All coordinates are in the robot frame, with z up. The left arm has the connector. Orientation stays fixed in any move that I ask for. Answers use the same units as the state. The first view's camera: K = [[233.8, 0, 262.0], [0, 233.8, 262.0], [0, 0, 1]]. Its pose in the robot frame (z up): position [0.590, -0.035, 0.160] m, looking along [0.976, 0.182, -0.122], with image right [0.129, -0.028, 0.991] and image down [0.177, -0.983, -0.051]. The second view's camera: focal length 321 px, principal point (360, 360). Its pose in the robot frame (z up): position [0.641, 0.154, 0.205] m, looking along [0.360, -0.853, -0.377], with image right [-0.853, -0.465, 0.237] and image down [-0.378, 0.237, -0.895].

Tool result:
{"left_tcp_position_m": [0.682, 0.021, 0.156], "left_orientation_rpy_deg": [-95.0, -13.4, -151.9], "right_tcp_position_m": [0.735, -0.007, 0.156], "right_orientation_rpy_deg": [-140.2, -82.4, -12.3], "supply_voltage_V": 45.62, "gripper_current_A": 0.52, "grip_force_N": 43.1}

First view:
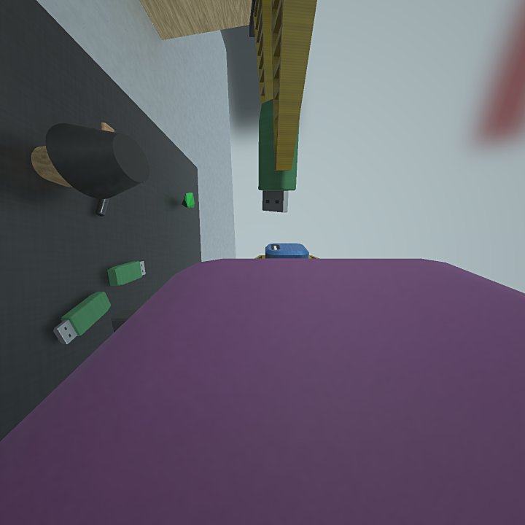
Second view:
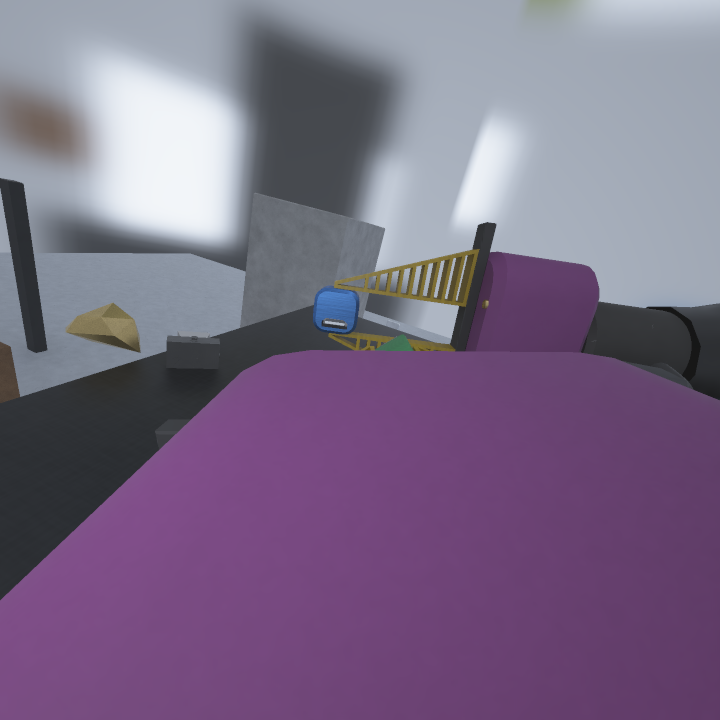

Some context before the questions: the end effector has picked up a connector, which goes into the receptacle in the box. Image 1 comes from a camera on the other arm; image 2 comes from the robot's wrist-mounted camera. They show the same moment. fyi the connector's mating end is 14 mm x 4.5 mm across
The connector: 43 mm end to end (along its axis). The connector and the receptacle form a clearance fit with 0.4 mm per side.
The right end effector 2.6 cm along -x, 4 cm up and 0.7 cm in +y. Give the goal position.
[0.709, 0.000, 0.196]
